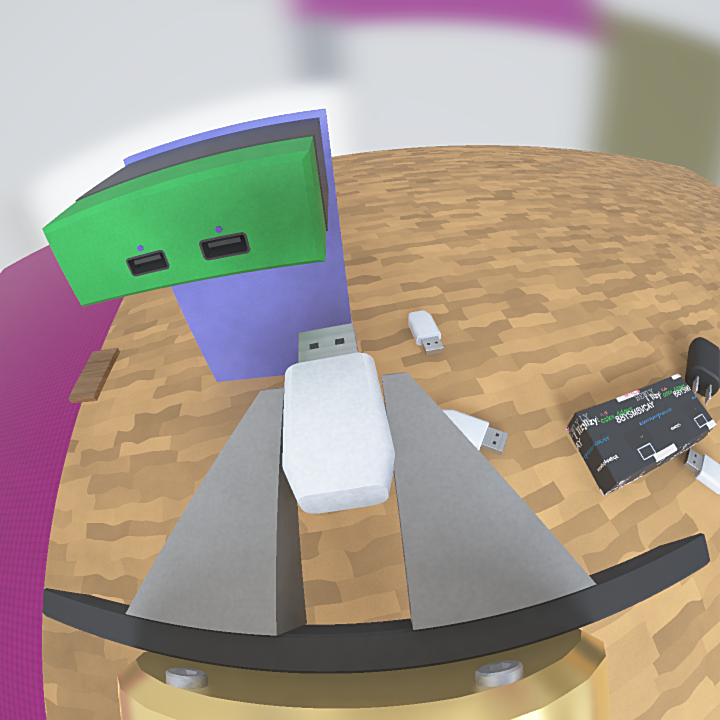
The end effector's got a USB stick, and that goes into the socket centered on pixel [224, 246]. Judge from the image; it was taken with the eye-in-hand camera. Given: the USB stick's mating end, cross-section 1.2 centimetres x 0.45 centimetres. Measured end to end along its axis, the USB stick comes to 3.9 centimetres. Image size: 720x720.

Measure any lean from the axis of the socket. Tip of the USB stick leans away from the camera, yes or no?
Yes
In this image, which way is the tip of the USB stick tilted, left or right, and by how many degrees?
Left, 1.5 degrees
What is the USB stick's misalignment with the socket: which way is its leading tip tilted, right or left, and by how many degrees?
Left, 1.5 degrees
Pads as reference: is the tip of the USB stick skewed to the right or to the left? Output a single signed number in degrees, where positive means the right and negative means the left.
-3.8
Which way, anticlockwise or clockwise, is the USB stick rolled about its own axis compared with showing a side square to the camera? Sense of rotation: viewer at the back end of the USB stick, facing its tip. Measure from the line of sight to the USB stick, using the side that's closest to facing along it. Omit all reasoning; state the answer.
anticlockwise
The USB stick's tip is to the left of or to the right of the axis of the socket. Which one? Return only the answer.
right
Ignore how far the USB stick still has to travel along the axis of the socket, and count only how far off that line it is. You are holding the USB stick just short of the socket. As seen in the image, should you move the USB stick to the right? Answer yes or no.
No
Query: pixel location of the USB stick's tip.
(327, 335)
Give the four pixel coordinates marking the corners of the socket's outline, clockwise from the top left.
(200, 242), (243, 234), (248, 250), (206, 258)
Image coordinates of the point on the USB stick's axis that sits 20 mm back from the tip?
(333, 403)
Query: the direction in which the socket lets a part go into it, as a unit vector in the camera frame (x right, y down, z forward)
[-0.07, -0.71, 0.70]
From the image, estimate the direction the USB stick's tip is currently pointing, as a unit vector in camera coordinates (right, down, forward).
[-0.12, -0.66, 0.75]
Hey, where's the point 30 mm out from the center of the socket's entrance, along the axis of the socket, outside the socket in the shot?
(192, 313)
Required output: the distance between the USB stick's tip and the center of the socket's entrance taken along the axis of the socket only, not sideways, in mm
29.2
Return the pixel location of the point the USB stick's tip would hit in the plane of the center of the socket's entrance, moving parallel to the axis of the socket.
(327, 267)
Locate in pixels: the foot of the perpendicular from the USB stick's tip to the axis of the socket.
(194, 310)
